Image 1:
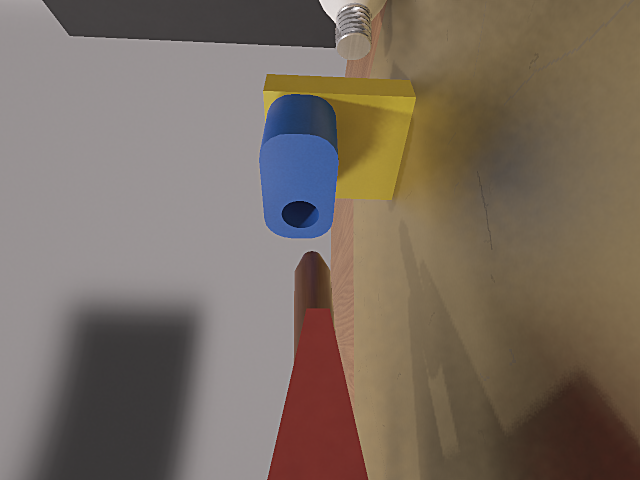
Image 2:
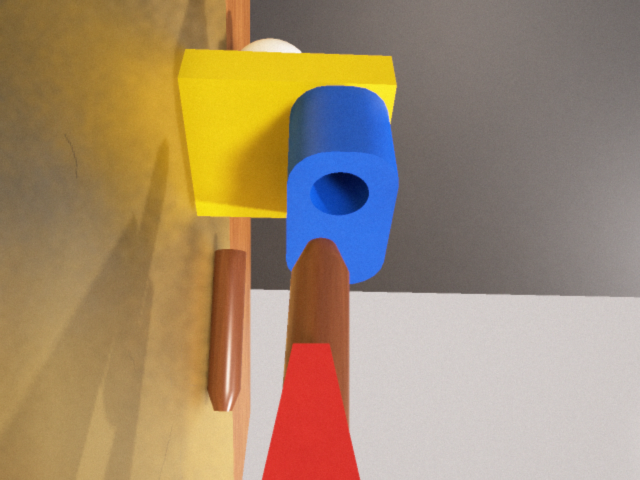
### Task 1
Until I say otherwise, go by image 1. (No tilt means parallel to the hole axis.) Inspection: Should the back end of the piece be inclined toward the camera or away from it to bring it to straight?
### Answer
The back end should be inclined 4° away from the camera.
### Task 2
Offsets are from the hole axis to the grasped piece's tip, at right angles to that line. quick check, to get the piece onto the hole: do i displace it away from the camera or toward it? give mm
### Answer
toward the camera, 2.1 mm
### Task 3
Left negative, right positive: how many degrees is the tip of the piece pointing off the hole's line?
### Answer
-2°
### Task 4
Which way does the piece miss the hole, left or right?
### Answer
right
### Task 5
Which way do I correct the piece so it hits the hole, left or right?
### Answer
left
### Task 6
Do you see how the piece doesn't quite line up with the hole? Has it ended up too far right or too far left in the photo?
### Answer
It's ended up too far right.
